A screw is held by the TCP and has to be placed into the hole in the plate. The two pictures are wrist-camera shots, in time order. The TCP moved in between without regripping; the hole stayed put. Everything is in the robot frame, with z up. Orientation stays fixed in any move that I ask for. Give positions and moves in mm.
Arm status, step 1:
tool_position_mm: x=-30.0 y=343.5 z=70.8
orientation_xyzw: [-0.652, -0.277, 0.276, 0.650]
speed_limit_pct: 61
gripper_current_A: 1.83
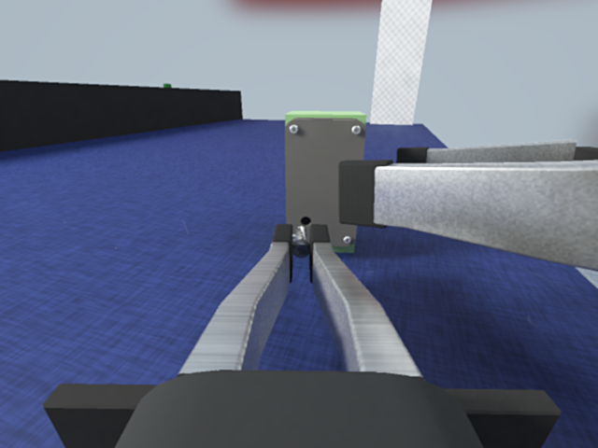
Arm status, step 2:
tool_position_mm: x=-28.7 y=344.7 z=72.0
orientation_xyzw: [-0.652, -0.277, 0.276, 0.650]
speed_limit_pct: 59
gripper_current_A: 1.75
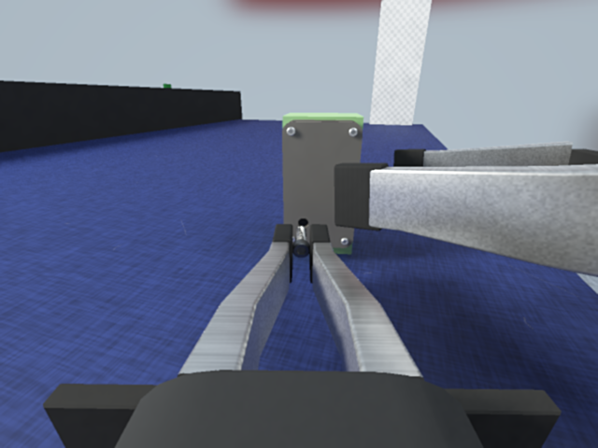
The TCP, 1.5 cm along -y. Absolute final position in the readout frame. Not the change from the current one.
x=-28.7 y=329.7 z=72.0

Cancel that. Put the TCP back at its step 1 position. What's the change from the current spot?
x=-1.3 y=-1.2 z=-1.2
